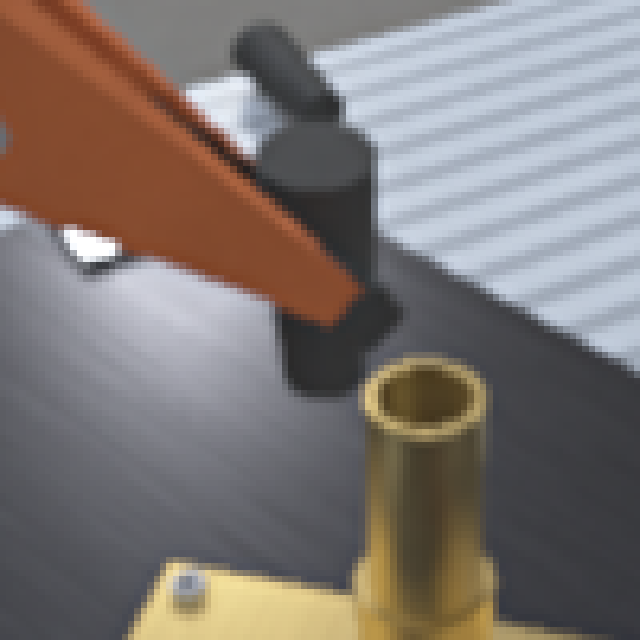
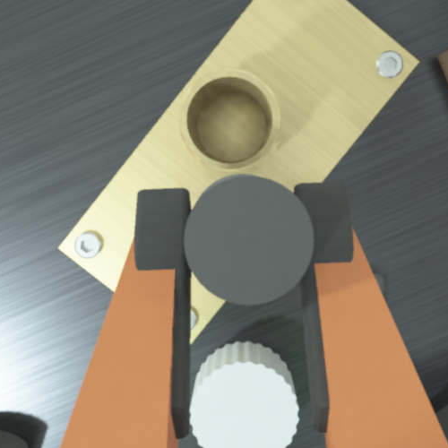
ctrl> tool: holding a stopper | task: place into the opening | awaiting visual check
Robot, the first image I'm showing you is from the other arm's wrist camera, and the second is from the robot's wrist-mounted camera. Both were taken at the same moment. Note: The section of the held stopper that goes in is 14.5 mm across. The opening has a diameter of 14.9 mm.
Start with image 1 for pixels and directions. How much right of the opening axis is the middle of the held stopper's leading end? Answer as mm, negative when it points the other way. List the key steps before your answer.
Tip at [324, 373], opening at [425, 396]
Gap along the axis ≈ 10.0 mm
Pushed straight in, it lands at [327, 429]
Its miss has a component of 98.4 px left
Scale that way ≈ 7.07 px/mm
Offset = 98.4 / 7.07 = 13.9 mm
Answer: -13.9

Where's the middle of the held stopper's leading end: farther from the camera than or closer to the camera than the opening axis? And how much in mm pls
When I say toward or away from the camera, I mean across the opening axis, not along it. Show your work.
Tip at [324, 373], opening at [425, 396]
Gap along the axis ≈ 10.0 mm
Pushed straight in, it lands at [327, 429]
Its miss has a component of 30.9 px closer to the camera
Scale that way ≈ 4.44 px/mm
Offset = 30.9 / 4.44 = 7.0 mm
Answer: closer, 7.0 mm
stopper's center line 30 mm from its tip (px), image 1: [317, 192]
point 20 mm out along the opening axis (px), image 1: [424, 282]
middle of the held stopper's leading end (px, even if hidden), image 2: [237, 214]
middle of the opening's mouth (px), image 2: [229, 120]
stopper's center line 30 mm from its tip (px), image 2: [246, 235]
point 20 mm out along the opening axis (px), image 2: [227, 114]
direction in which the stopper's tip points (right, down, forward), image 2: [-0.06, -0.12, 0.99]
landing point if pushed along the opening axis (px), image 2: [237, 210]
